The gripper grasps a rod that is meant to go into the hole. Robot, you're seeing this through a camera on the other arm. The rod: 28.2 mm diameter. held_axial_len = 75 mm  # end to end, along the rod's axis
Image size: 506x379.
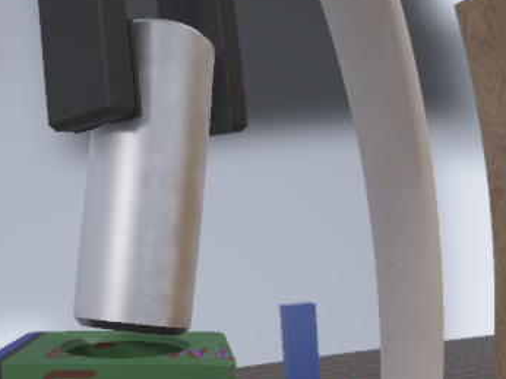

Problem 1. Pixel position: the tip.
[130, 329]

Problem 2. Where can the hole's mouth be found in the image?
[124, 344]

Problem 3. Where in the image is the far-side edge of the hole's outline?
[124, 334]

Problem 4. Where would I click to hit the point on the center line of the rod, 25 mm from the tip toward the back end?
[141, 226]

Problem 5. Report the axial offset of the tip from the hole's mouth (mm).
3.9

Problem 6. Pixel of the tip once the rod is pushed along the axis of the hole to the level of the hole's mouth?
[131, 345]

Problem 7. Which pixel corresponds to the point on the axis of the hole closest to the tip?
[124, 328]

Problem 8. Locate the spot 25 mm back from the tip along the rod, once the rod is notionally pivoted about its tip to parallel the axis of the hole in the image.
[128, 224]

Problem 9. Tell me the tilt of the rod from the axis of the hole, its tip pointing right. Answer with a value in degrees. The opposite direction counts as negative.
-7

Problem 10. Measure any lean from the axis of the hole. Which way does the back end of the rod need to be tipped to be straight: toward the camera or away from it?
The back end needs to be tipped toward the camera.

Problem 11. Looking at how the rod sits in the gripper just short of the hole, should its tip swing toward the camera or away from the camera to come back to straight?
Its tip should swing 6° away from the camera.
